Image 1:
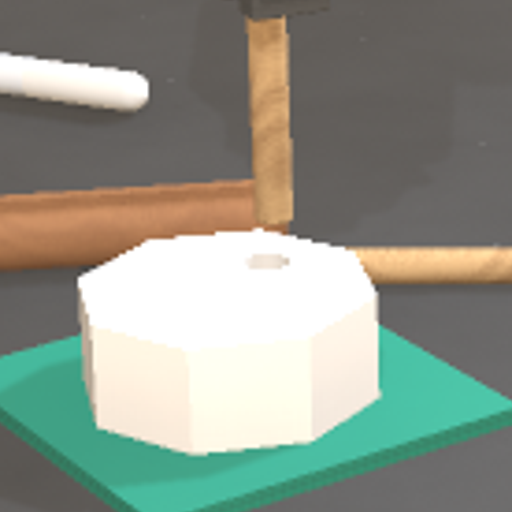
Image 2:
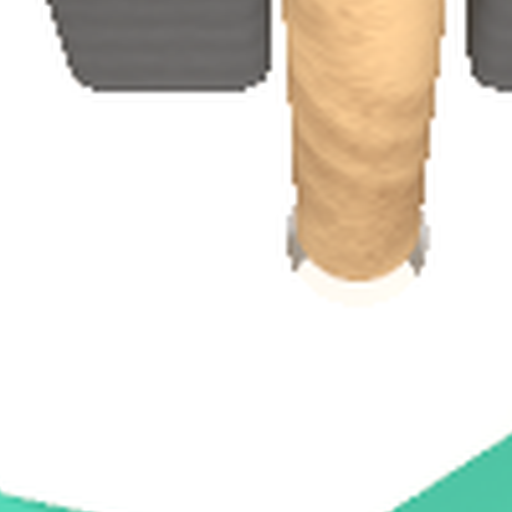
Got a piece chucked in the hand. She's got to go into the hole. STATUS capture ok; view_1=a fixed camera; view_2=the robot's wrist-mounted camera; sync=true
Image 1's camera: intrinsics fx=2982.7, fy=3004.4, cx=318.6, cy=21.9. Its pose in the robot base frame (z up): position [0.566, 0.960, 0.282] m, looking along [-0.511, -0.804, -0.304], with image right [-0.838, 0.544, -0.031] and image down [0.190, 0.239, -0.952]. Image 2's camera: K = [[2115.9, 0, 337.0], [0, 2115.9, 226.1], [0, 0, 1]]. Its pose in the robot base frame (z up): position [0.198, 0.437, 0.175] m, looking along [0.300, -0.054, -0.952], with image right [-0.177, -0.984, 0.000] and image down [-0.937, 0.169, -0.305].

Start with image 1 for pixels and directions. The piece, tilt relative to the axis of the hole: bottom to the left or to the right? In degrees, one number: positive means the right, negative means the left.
0

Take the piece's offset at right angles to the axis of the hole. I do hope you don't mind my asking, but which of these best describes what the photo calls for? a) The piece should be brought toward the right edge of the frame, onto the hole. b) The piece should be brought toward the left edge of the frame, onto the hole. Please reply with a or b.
b

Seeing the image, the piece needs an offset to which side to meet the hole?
The left

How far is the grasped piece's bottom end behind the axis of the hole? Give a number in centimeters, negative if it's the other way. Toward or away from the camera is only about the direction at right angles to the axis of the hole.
0.07
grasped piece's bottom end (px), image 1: (274, 219)
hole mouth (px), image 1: (266, 261)
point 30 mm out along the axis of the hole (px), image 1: (261, 135)
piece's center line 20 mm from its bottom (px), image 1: (270, 134)
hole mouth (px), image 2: (357, 237)
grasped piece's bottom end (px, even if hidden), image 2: (358, 224)
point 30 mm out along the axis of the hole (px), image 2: (362, 85)
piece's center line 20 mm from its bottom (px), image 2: (361, 120)
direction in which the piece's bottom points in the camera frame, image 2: [0.00, 0.31, 0.95]
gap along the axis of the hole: 0.98 cm
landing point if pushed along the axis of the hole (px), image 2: (356, 265)
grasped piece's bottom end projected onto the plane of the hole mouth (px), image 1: (275, 260)
